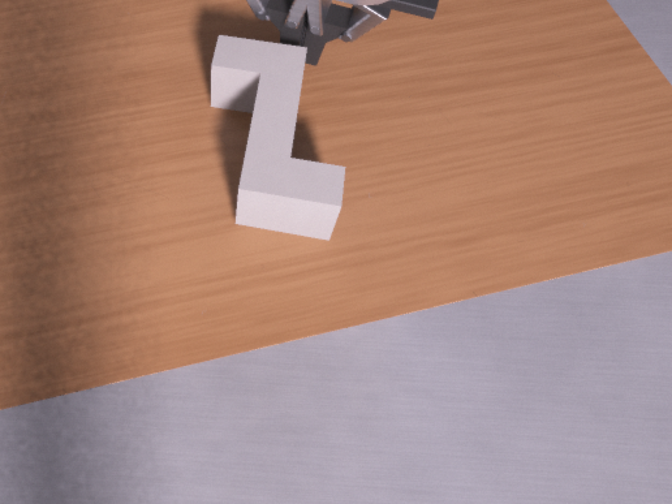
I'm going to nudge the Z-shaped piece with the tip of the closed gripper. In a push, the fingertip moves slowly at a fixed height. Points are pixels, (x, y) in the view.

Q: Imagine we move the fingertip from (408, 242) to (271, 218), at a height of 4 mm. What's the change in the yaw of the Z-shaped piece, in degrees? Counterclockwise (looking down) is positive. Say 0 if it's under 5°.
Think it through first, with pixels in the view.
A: In the view, it goes mostly left.
The center of mass is at (271, 133). Projected to the push's height, it's at (269, 148).
The push's line passes below the center of mass.
Pushing left, below the center of mass, turns it clockwise.
Answer: -43
